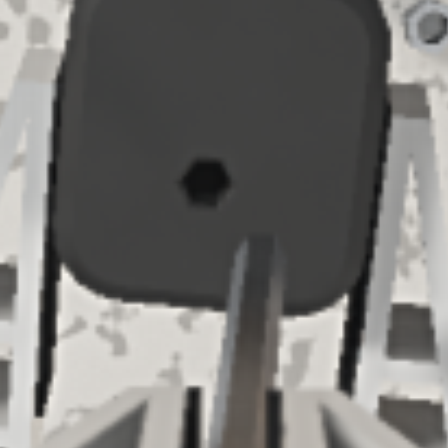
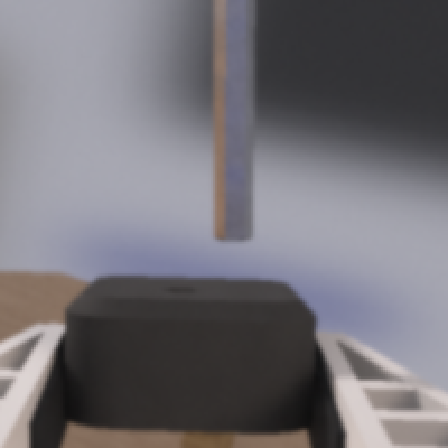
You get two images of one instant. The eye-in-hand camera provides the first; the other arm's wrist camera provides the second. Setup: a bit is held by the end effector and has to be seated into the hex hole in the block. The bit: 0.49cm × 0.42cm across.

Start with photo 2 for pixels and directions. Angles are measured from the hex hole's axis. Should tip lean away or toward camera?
toward
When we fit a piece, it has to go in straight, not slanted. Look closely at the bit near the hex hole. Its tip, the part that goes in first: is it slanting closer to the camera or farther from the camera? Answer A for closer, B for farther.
B
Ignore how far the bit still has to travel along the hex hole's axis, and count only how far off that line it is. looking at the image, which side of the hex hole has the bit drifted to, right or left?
right
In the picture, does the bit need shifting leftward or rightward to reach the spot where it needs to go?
It needs shifting leftward.
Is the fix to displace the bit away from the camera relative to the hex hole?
Yes
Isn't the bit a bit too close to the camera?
Yes
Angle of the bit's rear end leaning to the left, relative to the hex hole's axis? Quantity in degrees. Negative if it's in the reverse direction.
+2
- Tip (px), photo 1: (261, 255)
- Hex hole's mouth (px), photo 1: (206, 183)
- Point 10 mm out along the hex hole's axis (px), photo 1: (204, 205)
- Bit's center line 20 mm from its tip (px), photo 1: (253, 321)
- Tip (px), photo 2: (233, 239)
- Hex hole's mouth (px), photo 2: (185, 290)
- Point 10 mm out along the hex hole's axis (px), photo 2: (187, 213)
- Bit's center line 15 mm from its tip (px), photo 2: (234, 117)
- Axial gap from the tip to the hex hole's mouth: 7.1 mm
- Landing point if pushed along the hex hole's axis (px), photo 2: (231, 295)
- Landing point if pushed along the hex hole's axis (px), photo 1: (260, 238)
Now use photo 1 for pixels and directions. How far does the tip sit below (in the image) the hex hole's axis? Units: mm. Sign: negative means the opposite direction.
+5.4
